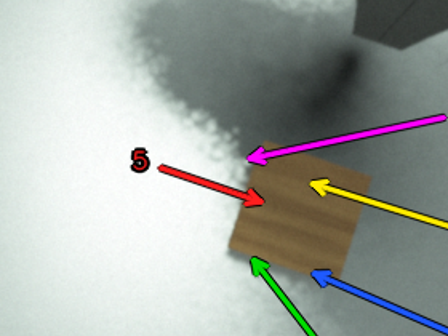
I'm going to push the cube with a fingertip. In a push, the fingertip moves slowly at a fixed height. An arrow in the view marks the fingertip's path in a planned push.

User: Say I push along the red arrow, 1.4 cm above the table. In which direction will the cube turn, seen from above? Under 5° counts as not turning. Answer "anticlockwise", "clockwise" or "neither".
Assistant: neither
